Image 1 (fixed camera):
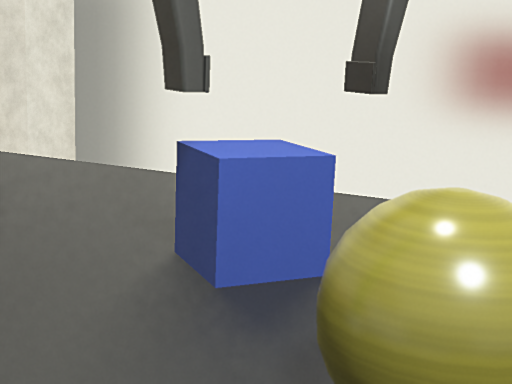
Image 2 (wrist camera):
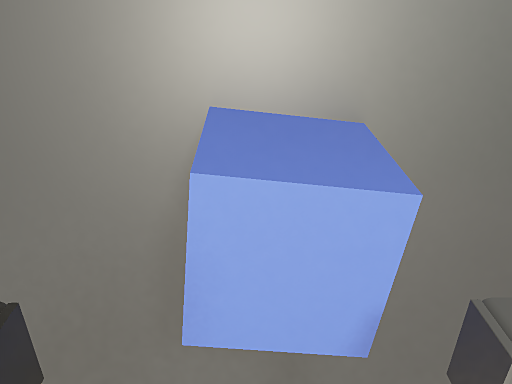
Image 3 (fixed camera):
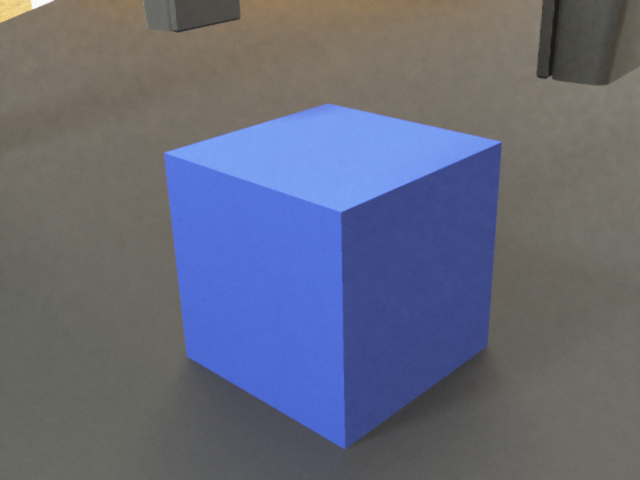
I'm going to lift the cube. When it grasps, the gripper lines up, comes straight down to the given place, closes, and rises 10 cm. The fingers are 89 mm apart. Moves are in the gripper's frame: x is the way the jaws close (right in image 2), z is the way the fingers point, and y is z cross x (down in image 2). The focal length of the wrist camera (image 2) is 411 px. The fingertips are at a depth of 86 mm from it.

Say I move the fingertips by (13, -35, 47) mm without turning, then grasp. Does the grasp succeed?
No
